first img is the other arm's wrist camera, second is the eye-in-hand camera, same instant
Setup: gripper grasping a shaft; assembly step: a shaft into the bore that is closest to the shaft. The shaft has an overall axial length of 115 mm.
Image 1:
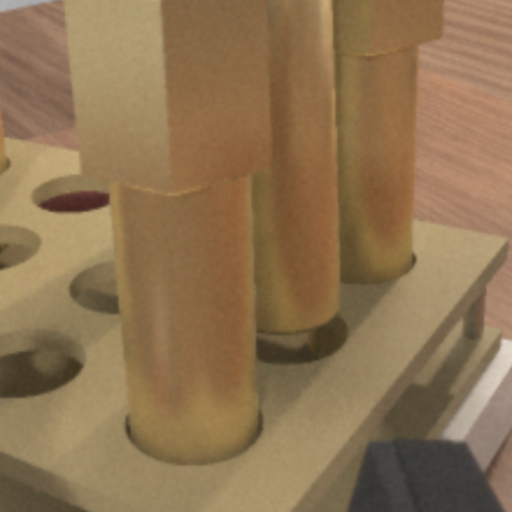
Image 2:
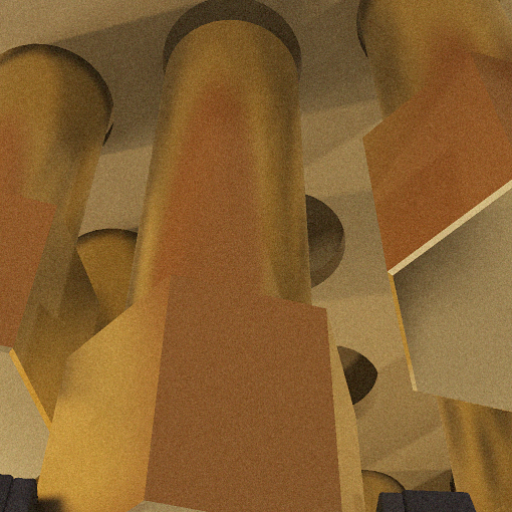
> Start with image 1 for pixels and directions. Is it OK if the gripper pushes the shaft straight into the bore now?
Yes. It's lined up and straight, so guide it straight in.
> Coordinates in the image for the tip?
x=282, y=311
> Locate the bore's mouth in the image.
x=285, y=330
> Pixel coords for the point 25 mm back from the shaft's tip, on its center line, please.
x=276, y=205
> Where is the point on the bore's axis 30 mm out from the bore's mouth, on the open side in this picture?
x=282, y=206
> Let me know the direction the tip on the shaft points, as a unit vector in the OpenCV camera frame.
[0.12, 0.92, 0.37]
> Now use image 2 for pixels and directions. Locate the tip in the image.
x=232, y=77
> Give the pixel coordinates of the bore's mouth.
x=232, y=64
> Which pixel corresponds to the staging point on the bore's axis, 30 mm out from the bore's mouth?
x=228, y=137
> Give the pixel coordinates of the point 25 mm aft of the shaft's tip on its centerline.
x=228, y=145
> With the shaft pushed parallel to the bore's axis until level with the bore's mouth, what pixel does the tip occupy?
x=232, y=67
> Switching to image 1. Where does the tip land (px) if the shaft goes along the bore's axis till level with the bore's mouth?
x=282, y=329
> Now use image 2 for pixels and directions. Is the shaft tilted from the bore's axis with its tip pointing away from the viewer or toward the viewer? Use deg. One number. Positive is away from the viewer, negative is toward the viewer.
-2.4
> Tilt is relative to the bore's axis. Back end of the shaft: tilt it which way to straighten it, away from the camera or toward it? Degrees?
Toward the camera, 2.4°
